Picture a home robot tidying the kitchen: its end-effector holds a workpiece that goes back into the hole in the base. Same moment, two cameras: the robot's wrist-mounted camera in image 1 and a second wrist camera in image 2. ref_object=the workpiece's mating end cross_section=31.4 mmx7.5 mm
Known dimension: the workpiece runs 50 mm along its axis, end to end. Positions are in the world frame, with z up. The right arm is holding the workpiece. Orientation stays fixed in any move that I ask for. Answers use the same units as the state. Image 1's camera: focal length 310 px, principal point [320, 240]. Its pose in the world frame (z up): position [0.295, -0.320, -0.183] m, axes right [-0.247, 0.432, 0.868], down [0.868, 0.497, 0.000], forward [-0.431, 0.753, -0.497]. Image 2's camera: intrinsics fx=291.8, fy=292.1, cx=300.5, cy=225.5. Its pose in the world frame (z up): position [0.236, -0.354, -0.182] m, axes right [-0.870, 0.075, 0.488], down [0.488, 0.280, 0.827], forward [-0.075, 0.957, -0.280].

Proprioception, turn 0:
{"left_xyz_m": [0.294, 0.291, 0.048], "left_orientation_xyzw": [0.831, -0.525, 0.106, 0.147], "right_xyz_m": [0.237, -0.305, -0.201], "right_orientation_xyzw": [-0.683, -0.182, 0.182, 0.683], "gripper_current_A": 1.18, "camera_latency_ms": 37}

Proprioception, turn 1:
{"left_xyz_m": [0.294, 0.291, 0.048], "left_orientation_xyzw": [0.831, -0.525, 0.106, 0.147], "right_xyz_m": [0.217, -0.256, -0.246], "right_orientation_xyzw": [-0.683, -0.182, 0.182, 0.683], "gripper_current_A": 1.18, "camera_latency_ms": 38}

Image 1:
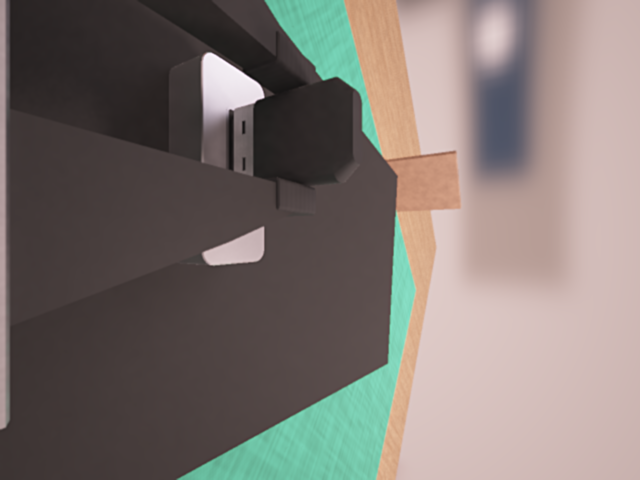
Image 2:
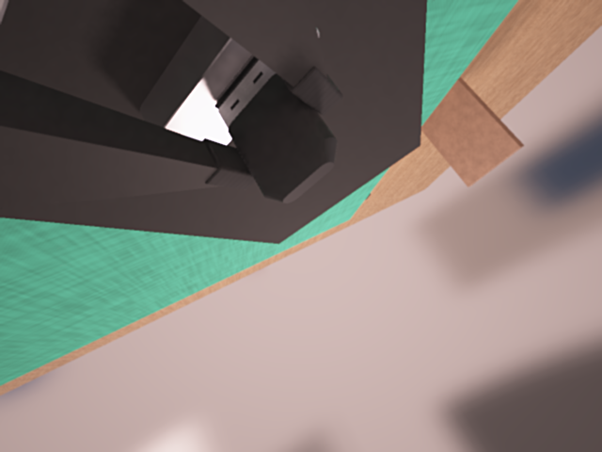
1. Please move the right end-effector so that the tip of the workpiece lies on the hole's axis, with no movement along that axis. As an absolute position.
[0.217, -0.256, -0.246]

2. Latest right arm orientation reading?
[-0.683, -0.182, 0.182, 0.683]

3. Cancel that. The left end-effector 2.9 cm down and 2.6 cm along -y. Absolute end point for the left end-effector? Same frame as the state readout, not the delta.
[0.294, 0.265, 0.019]
